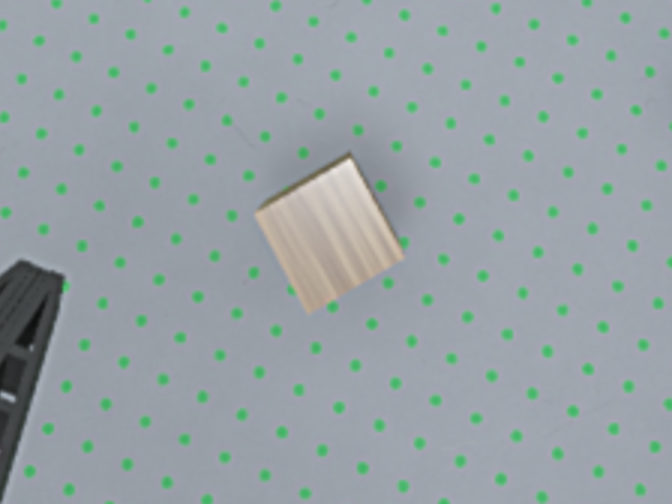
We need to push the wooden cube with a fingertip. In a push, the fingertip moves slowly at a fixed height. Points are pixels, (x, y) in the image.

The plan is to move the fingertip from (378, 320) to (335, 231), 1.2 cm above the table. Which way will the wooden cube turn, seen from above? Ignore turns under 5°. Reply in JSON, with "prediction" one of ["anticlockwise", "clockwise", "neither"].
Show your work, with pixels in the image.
In the image, it goes mostly up.
The center of mass is at (330, 227).
The push's line passes through the center of mass.
Pushing up, through the center of mass, slides it with almost no turn.
Answer: {"prediction": "neither"}
